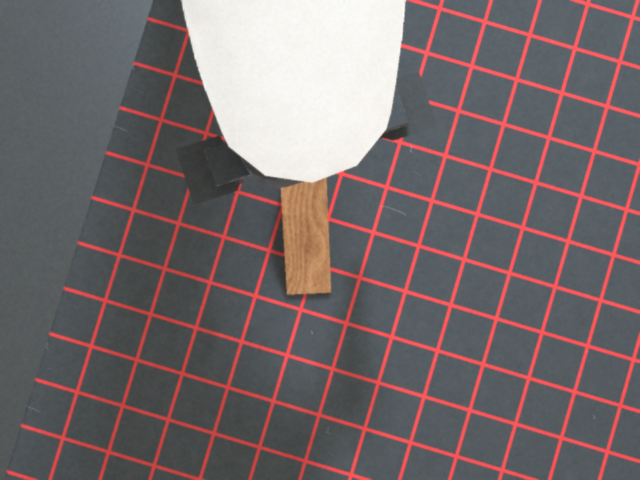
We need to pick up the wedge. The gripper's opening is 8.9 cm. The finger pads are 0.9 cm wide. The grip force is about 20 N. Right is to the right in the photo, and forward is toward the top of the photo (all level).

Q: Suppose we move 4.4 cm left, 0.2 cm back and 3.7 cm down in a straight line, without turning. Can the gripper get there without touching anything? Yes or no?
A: Yes
